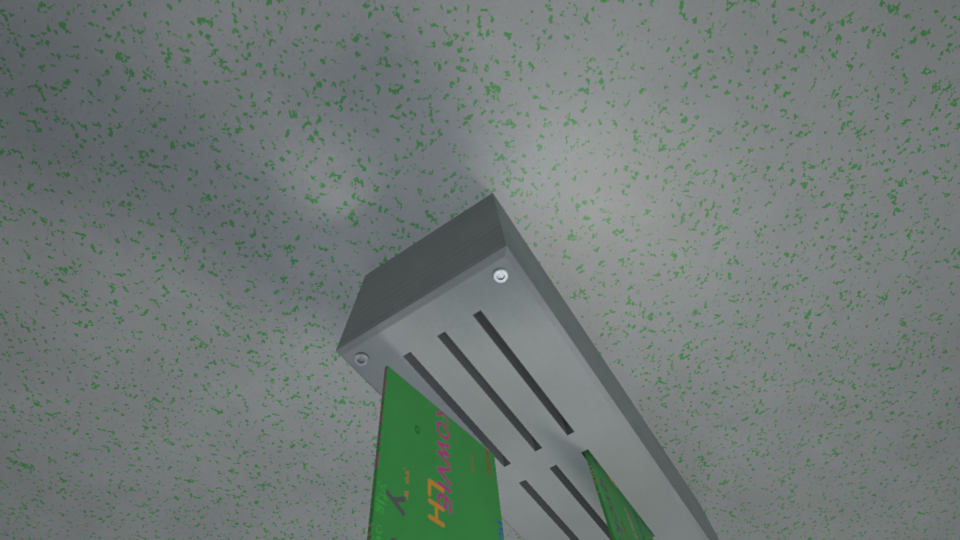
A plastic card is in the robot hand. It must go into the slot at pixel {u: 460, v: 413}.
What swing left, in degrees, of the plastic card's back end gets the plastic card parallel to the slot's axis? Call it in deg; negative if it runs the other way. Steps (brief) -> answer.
Leading end at [445, 415]
30 mm back along its center line: [448, 520]
If it were straight, that would be at [443, 506]
The difference has a component of 5.4 px right
At about 4.21 px/mm, that's 5.4 / 4.21 = 1.3 mm
Its back end leans asin(1.3 / 30) = 2° that way, so its leading end points left
So: 2
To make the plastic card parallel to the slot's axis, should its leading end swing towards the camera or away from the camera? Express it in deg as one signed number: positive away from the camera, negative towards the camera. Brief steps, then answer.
If it were straight, the plastic card would be seen about 43° from end-on
It's seen about 54° from end-on
Its back end leans 54 - 43 = 11° away from the camera, so its leading end points towards the camera
So: 11
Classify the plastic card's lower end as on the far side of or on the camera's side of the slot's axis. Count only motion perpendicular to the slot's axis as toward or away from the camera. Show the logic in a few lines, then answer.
Leading end at [445, 415], slot at [460, 413]
Gap along the axis ≈ 7.0 mm
Pushed straight in, it lands at [445, 398]
Its miss has a component of 15.3 px towards the camera
Scale that way ≈ 2.5 px/mm
Offset = 15.3 / 2.5 = 6.1 mm
So: Camera's side
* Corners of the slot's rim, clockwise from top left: [402, 356], [410, 351], [511, 463], [504, 467]
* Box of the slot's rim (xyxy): [402, 351, 511, 467]
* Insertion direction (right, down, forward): [-0.05, -0.43, 0.90]
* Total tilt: 11°
